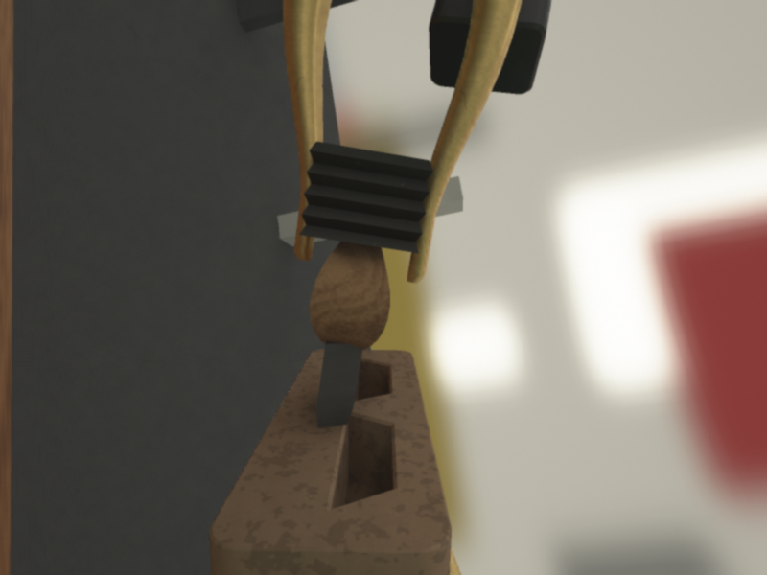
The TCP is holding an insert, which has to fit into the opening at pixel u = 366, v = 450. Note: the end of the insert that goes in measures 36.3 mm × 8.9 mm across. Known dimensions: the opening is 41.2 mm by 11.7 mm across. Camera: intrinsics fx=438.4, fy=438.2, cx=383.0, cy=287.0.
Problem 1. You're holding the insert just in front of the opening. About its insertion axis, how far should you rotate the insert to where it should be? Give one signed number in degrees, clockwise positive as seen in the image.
+2°
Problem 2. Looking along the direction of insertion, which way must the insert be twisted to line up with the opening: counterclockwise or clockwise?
clockwise
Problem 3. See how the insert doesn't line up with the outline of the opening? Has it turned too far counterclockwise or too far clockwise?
counterclockwise
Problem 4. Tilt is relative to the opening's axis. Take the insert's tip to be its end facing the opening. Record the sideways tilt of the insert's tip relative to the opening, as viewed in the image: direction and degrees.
Left, 8°
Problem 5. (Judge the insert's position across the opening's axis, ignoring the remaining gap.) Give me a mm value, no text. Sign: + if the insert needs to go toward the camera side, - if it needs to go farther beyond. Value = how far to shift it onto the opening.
24
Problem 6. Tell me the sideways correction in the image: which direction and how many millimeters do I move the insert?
Right, 8 mm
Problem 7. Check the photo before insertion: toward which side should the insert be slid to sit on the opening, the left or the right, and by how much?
The right, 8 mm
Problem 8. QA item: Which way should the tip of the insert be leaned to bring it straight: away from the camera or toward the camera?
The tip should be leaned 3° toward the camera.
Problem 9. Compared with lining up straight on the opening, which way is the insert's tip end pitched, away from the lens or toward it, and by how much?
Away from the lens, 3°
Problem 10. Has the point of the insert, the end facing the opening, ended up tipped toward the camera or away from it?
Away from it
